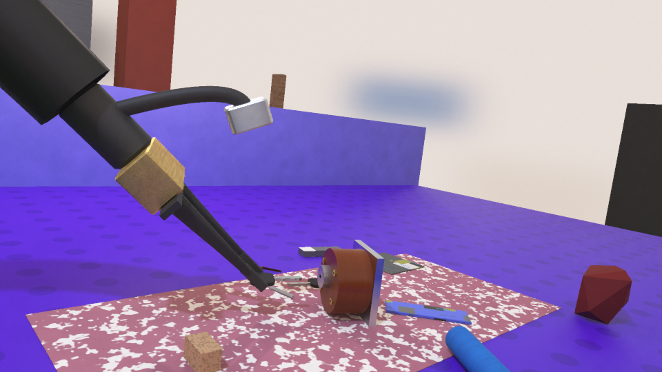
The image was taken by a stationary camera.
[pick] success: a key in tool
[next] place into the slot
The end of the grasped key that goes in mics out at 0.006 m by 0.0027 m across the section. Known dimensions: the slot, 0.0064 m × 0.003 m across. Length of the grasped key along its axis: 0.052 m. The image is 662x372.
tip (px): [301, 278]
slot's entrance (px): [320, 276]
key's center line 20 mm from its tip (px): [281, 278]
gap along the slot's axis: 19.1 mm
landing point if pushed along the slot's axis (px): [319, 278]
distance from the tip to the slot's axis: 2.7 mm
